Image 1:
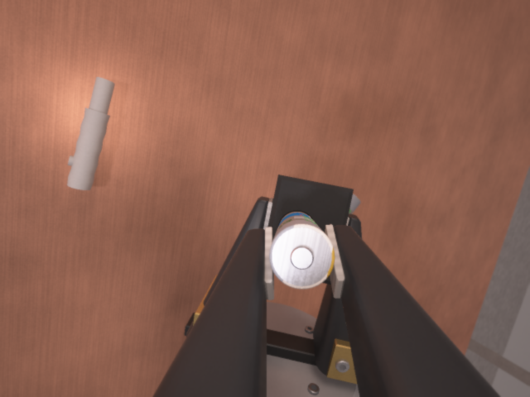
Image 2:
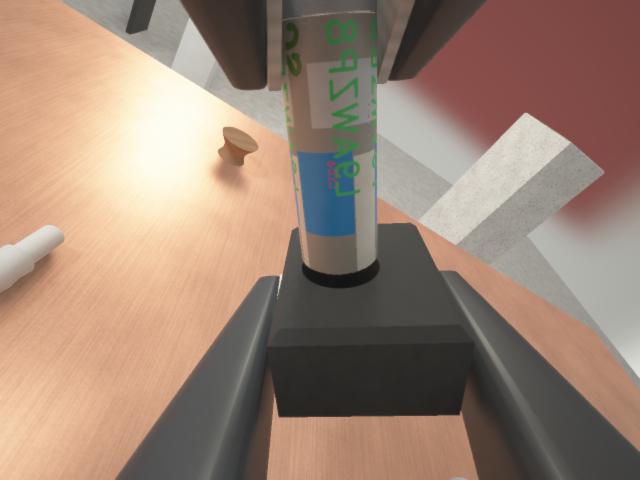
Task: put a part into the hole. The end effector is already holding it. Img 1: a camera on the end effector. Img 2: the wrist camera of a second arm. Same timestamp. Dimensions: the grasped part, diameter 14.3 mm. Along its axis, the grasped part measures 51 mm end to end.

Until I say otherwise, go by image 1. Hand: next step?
It's lined up and straight, so guide it straight in.
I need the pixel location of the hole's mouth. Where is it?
(296, 229)
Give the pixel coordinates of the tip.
(296, 229)
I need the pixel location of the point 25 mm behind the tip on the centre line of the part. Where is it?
(298, 239)
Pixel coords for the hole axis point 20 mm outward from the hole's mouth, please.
(299, 236)
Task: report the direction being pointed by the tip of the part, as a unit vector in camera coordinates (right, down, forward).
[0.09, -0.01, 1.00]
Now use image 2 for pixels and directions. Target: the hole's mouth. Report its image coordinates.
(340, 265)
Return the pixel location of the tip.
(339, 254)
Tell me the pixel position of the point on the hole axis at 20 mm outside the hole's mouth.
(337, 164)
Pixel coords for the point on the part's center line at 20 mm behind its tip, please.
(333, 150)
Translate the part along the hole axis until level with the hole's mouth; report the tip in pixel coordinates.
(339, 265)
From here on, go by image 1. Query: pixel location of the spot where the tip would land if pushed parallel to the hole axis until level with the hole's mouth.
(296, 229)
